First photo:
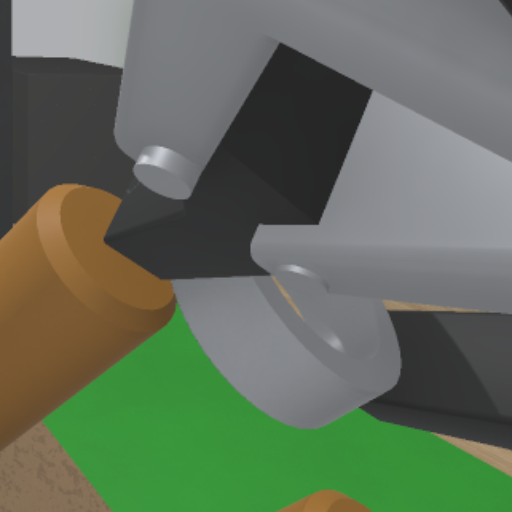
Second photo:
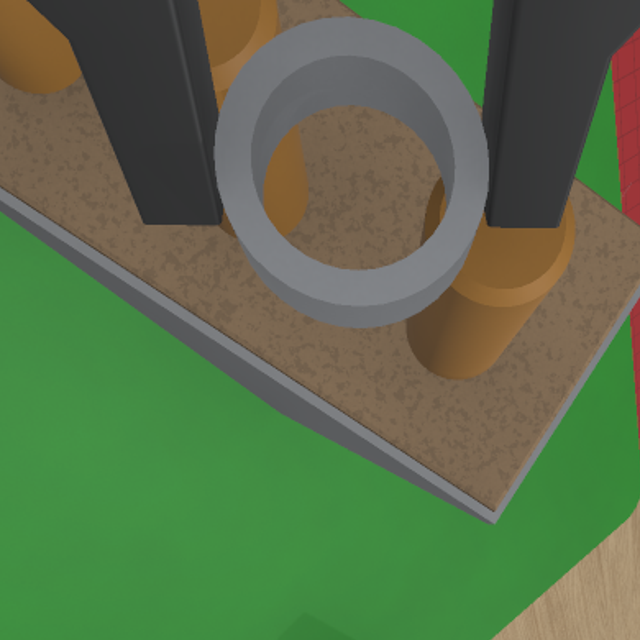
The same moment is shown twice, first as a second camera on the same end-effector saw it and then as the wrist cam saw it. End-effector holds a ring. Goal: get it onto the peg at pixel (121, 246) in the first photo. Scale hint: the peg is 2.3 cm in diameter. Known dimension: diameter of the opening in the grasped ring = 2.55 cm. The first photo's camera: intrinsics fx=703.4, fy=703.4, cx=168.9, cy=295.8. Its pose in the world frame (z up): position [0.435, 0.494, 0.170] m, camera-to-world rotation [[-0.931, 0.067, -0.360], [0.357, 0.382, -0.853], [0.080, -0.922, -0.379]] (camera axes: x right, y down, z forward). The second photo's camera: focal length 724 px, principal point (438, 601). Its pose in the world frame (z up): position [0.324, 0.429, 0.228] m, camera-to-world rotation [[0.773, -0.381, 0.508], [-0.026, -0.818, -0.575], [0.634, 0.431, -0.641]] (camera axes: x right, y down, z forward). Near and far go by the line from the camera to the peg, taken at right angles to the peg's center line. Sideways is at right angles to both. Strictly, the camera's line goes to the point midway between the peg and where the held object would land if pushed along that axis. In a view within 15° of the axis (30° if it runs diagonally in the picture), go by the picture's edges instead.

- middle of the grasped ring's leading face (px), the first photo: (257, 316)
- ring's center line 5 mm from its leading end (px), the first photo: (285, 297)
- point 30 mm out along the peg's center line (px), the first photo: (300, 86)
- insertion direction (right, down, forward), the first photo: [-0.67, 0.53, 0.52]
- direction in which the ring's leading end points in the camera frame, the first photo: [-0.67, 0.53, 0.52]
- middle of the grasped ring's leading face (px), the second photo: (355, 202)
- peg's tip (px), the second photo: (503, 222)
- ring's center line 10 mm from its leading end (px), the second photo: (354, 167)
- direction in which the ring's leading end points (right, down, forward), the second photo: [-0.10, -0.10, 0.99]
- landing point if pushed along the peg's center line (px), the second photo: (356, 213)
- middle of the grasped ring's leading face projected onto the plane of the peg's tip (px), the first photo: (239, 329)
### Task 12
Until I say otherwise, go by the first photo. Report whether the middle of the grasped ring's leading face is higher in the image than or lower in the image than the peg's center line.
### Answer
lower
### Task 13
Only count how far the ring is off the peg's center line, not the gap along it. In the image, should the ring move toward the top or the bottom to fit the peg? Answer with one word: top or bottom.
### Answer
top
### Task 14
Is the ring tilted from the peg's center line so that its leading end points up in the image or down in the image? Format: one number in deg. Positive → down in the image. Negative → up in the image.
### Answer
0.0
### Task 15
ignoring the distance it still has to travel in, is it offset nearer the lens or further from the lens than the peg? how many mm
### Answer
further from the lens, 11.1 mm
